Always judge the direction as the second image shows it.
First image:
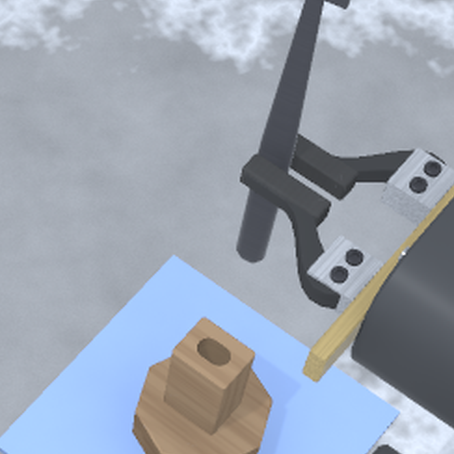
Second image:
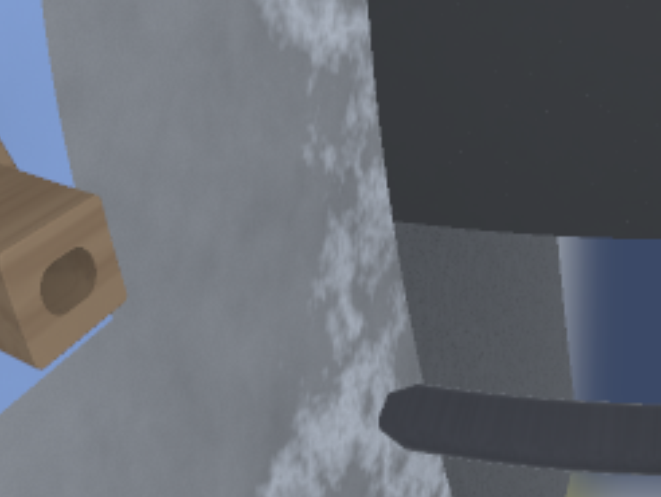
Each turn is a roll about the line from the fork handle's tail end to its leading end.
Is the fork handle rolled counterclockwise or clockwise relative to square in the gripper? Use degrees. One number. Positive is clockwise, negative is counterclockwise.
-11
